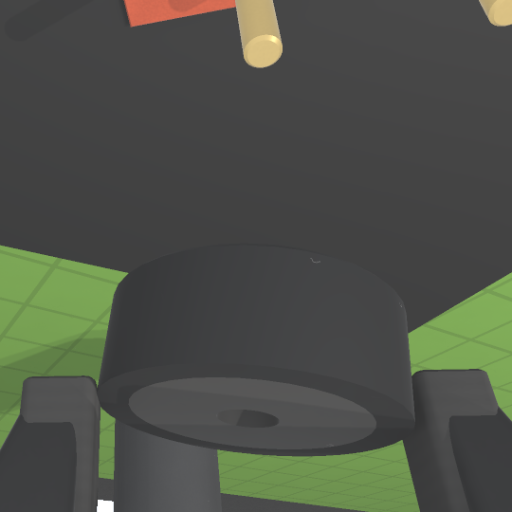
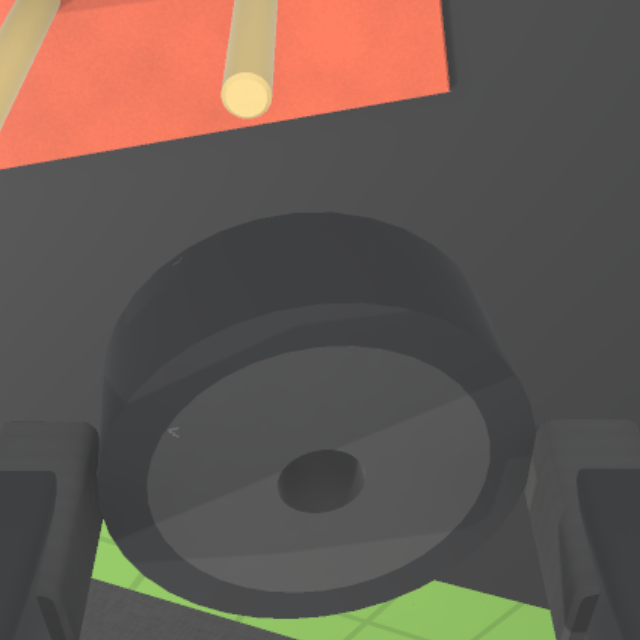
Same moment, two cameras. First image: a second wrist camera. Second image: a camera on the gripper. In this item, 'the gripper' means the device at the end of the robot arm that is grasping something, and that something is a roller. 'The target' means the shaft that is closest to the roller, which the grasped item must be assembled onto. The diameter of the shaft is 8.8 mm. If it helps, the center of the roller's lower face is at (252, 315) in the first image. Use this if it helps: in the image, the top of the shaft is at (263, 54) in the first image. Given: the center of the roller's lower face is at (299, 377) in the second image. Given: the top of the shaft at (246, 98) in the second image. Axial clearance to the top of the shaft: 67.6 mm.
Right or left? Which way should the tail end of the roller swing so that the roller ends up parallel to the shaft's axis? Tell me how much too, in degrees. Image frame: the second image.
8° left
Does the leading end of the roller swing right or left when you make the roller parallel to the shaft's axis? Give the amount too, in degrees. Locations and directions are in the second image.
8° right
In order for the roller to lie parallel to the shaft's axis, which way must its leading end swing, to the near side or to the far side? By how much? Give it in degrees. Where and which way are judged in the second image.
5° to the near side
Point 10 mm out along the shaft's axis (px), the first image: (268, 83)
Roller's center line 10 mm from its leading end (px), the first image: (249, 373)
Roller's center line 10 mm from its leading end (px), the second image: (311, 435)
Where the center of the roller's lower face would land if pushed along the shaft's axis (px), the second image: (302, 101)
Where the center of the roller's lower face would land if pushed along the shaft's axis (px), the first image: (220, 52)
